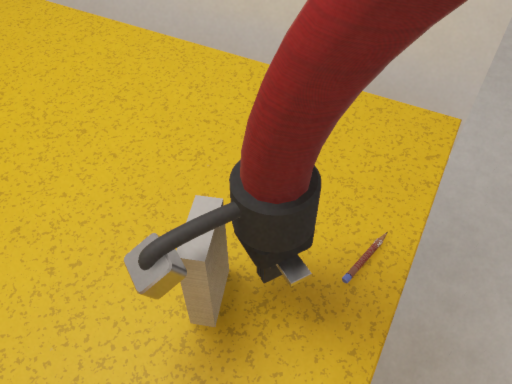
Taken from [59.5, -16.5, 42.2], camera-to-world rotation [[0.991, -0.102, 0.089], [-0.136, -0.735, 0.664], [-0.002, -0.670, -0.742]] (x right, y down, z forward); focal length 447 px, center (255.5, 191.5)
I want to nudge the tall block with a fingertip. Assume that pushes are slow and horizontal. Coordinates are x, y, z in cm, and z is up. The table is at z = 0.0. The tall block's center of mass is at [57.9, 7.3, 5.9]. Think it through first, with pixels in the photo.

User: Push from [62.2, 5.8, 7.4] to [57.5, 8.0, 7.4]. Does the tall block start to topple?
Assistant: Center of mass: [205, 264]
Path: [252, 264] to [199, 250]
The push is 7.4 cm up, and the edge of the base is 1.3 cm past the center of mass.
Tipping takes table friction over about 0.2, and most tables have more.
Answer: Yes.
